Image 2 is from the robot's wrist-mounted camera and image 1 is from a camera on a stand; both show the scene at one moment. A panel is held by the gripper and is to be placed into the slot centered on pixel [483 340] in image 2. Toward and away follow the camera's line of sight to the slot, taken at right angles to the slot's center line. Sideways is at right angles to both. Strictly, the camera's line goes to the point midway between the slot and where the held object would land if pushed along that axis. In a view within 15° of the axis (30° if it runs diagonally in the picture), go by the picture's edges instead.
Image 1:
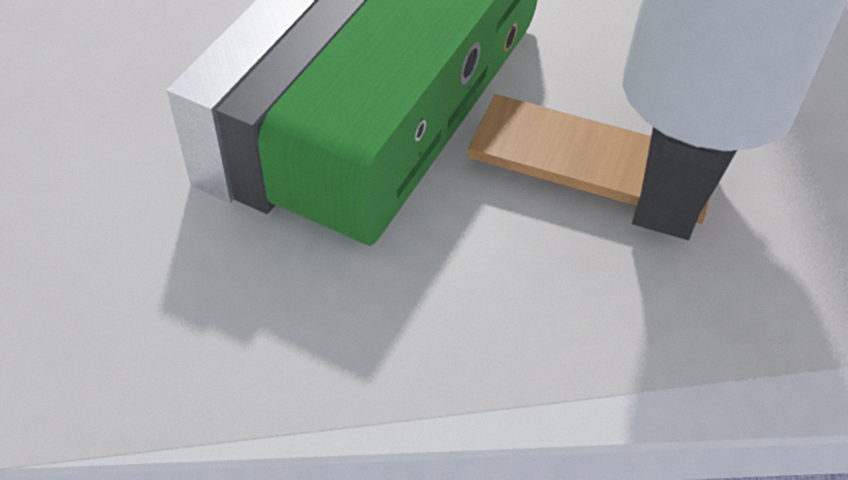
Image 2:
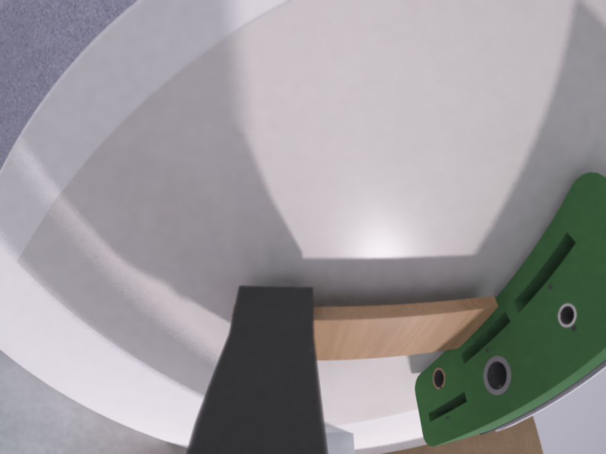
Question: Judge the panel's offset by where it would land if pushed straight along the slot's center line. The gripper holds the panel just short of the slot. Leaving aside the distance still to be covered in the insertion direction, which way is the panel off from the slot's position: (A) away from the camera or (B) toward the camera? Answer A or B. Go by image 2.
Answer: B
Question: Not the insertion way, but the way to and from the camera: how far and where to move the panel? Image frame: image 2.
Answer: 6.1 mm farther from the camera
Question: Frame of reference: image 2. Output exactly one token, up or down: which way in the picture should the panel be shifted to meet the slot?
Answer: down
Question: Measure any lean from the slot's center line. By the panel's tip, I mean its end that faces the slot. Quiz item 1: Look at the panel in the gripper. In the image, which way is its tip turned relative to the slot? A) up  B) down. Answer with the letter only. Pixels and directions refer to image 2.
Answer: A
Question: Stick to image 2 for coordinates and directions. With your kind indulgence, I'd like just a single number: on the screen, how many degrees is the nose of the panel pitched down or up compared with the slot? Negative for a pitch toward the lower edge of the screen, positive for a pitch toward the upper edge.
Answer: +4°
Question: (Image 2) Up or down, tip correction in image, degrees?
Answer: Down 4°
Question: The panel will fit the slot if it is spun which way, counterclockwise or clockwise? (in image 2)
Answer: counterclockwise
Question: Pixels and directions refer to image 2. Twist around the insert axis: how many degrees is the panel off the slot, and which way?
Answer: 4°, clockwise
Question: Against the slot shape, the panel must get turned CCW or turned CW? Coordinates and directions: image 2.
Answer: CCW
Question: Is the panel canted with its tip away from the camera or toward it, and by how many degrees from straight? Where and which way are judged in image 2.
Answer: Tip toward the camera, 7°
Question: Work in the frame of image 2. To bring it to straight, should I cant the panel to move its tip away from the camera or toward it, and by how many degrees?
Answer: Tip away from the camera, 7°
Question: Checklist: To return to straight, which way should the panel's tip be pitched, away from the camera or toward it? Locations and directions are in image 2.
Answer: The tip should be pitched 7° away from the camera.
